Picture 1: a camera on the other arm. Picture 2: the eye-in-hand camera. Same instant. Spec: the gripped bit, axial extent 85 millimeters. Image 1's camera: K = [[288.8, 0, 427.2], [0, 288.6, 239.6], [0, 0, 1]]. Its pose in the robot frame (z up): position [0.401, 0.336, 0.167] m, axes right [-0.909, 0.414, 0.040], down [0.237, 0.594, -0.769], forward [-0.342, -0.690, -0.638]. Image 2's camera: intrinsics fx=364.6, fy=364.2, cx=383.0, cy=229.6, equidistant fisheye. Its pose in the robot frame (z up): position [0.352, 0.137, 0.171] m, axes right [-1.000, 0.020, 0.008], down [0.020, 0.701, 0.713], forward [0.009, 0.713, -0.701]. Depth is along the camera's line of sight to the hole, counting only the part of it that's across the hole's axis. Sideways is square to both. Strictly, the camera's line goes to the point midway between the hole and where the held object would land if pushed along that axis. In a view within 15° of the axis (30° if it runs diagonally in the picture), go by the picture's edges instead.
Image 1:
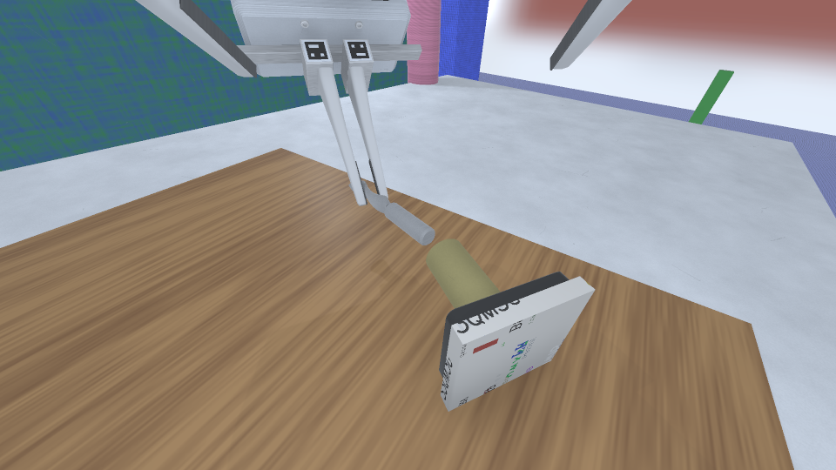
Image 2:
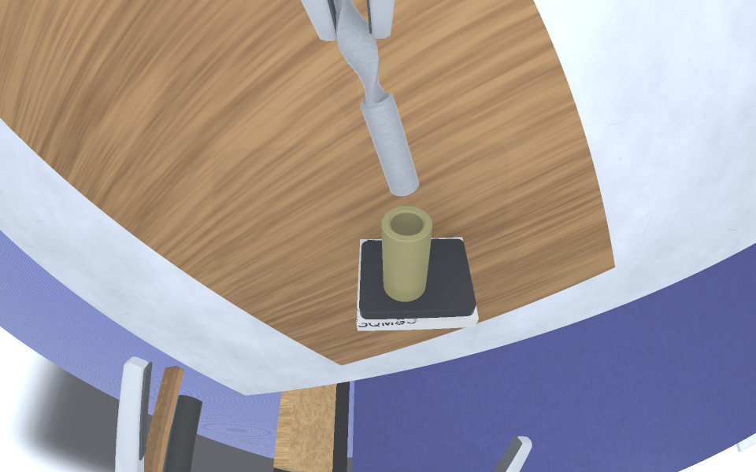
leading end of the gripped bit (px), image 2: [405, 188]
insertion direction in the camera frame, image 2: [0.02, 0.70, 0.71]
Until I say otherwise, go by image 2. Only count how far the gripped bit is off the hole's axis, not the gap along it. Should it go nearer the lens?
Yes
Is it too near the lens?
No
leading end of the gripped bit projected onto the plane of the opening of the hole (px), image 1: [442, 256]
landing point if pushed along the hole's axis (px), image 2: [404, 220]
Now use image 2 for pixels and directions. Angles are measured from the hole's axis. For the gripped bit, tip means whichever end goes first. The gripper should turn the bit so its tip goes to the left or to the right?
So the tip goes to the left.
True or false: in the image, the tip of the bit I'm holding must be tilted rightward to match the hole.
False
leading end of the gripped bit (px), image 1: [428, 237]
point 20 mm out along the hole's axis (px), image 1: [427, 232]
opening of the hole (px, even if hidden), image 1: [443, 254]
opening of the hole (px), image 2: [407, 222]
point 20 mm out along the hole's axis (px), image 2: [408, 183]
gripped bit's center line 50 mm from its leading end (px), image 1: [380, 202]
